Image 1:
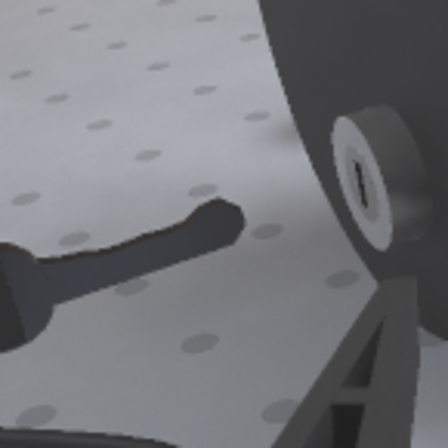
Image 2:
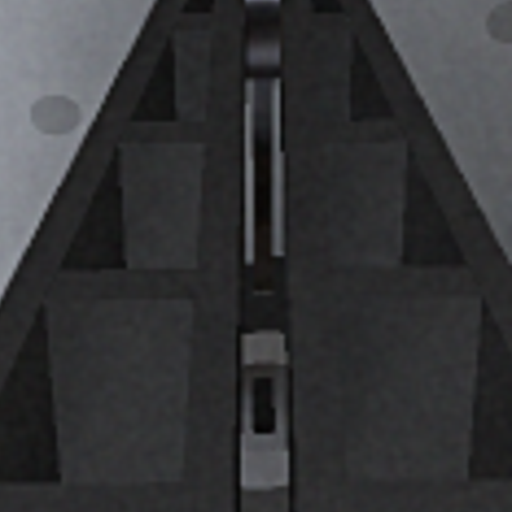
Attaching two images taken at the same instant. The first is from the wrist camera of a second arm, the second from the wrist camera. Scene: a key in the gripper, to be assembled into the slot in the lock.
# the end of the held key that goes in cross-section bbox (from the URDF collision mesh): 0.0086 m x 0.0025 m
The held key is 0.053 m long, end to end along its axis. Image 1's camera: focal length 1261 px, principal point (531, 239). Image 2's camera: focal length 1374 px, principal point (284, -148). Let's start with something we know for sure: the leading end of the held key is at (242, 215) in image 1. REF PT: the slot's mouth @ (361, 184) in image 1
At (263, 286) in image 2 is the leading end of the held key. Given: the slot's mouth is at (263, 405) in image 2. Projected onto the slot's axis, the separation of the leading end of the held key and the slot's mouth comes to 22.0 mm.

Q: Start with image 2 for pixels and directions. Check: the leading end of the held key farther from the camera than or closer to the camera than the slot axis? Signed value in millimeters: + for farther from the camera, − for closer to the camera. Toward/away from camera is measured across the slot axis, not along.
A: -0.7
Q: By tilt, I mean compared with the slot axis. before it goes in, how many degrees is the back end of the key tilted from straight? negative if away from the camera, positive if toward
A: -2.4°
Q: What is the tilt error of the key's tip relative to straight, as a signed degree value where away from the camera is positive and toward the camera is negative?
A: -2.4°
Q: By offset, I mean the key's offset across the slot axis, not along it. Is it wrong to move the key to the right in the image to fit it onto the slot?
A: Yes
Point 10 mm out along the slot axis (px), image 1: (309, 200)
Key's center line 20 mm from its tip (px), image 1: (130, 252)
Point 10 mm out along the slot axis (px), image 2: (259, 351)
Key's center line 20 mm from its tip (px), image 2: (263, 158)
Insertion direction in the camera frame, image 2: [0.04, 0.89, 0.46]
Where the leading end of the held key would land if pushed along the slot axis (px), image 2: (272, 408)
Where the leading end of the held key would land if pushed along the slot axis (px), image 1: (358, 178)
